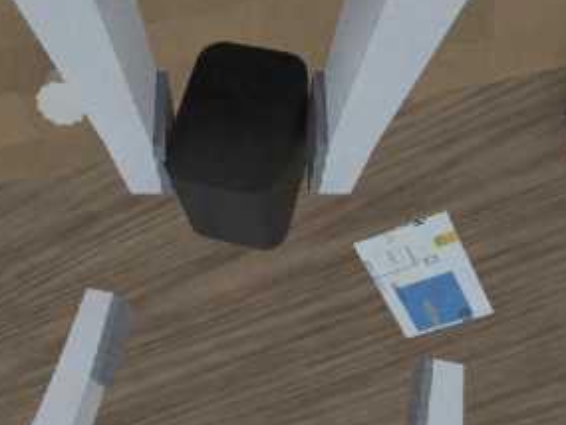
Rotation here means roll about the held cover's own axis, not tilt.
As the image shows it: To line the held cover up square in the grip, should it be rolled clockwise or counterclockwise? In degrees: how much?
counterclockwise, 16.0°
